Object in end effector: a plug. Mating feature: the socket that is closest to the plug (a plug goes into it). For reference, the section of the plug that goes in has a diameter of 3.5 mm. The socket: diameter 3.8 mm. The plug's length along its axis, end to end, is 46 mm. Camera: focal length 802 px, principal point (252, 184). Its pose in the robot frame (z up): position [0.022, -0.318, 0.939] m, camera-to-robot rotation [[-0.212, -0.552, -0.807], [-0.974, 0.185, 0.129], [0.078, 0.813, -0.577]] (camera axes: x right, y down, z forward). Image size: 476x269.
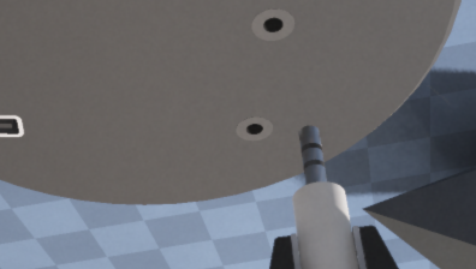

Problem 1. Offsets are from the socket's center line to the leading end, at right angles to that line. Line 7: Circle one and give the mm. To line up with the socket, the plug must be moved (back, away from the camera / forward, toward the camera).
Forward, toward the camera, 1.8 mm

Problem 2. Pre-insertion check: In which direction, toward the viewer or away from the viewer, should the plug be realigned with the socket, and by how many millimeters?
Toward the viewer, 1.8 mm

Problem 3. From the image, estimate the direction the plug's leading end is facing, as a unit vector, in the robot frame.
[0.00, 0.00, -1.00]

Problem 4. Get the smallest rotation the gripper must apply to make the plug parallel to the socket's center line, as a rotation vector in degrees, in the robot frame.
[0, 0, 0]

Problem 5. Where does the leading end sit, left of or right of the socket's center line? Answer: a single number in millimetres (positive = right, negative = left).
3.6

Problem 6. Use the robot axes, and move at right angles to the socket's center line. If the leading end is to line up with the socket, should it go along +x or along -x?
+x

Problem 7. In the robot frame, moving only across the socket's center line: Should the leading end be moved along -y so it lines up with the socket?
no

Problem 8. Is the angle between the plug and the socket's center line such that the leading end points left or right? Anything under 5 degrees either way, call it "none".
none

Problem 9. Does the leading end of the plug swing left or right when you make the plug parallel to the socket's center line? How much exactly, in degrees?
0.0 degrees

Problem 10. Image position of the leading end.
(308, 129)

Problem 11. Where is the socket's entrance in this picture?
(273, 24)

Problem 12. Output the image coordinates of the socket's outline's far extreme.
(274, 32)

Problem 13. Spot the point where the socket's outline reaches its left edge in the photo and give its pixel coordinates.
(263, 26)

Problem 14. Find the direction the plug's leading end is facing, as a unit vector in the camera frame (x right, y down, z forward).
[-0.08, -0.81, 0.58]

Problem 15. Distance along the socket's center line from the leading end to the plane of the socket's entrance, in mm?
24.7 mm

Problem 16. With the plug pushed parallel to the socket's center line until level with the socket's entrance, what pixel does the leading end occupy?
(292, 28)

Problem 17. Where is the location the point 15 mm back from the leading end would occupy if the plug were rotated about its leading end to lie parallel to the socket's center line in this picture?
(319, 202)
